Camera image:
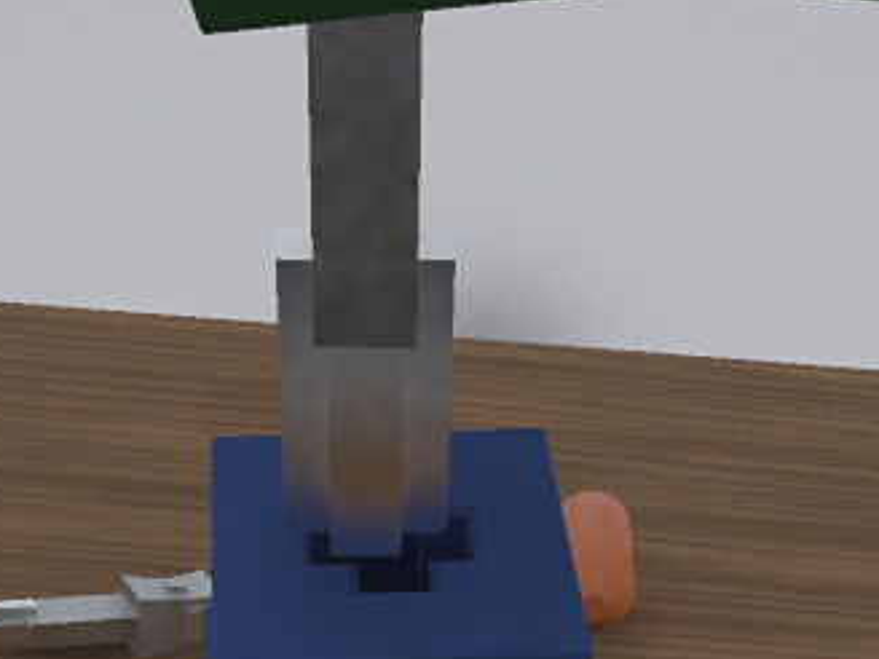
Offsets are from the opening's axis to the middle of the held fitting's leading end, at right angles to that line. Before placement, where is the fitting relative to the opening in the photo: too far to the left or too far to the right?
It's too far to the left.
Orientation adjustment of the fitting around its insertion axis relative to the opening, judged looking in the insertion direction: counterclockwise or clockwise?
counterclockwise
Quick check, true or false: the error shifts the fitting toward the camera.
True
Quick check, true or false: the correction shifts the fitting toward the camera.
False
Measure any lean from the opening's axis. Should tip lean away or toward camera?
away
